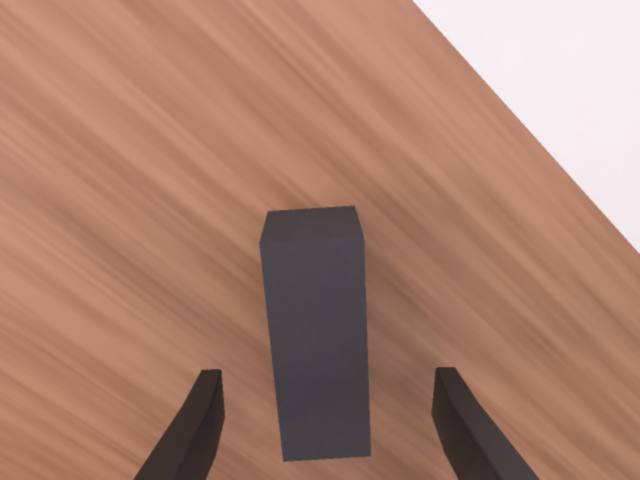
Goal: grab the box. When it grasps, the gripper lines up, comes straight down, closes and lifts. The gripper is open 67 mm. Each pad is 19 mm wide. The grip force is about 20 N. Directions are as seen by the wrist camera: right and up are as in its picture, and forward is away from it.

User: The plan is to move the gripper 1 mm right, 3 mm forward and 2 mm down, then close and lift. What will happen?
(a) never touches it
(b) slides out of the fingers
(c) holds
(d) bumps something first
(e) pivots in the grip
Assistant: c

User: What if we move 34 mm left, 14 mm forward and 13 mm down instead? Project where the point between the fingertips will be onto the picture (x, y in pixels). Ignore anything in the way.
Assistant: (230, 418)
